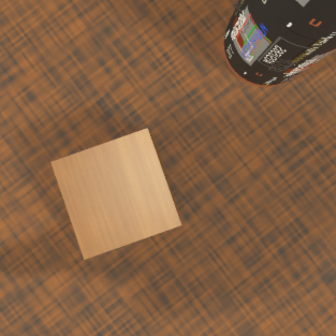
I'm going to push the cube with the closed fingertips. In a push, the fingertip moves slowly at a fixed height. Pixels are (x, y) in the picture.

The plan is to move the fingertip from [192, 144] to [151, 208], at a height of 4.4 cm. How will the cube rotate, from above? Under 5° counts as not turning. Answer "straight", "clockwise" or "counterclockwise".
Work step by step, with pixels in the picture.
In the picture, it goes mostly down.
The center of mass is at [122, 189]. Projected to the push's height, it's at [117, 192].
The push's line passes right of the center of mass.
Pushing down, right of the center of mass, turns it clockwise.
Answer: clockwise
